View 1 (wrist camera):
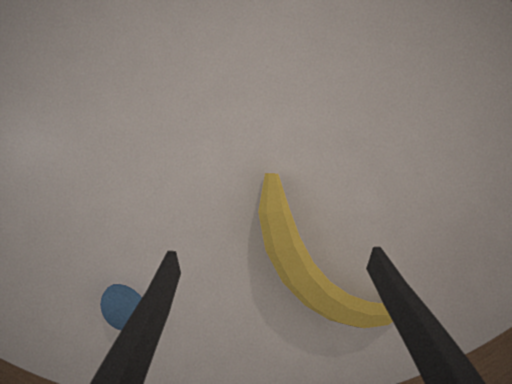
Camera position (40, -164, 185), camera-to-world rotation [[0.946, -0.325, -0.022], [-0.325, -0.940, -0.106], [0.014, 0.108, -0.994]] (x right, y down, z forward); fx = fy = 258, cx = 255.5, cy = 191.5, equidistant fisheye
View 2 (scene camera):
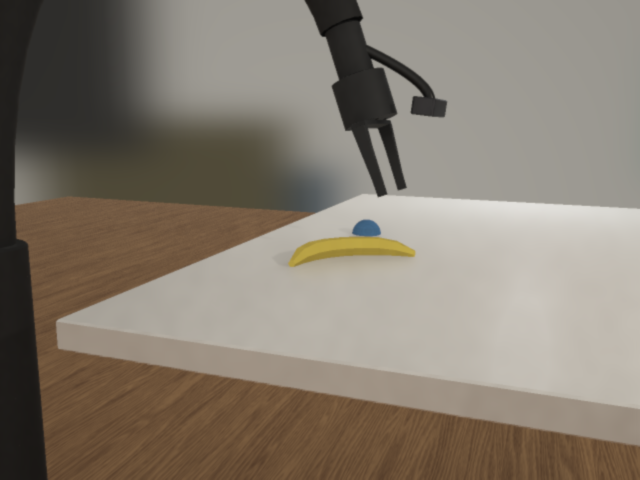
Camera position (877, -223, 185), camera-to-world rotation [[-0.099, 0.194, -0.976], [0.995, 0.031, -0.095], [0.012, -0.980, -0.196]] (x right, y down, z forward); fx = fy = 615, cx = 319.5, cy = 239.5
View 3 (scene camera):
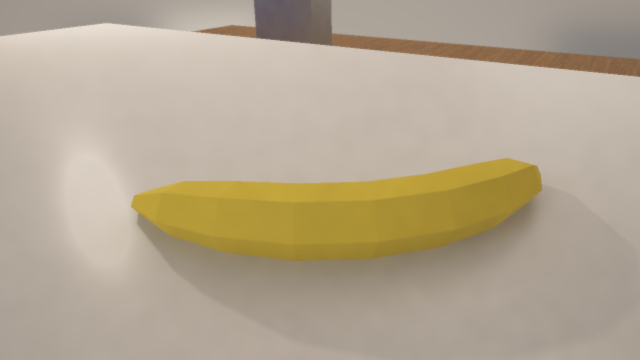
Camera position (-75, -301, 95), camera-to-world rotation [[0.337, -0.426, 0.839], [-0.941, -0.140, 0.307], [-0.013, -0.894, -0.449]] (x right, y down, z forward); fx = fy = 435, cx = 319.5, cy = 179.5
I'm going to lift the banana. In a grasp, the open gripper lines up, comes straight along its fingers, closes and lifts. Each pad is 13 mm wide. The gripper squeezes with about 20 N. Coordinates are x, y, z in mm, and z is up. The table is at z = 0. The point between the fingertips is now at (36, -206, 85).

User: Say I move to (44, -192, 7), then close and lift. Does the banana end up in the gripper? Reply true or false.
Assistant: true

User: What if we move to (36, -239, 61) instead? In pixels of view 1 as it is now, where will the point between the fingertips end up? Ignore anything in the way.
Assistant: (291, 299)

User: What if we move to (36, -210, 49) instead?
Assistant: (273, 245)

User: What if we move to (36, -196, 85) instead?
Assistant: (269, 242)
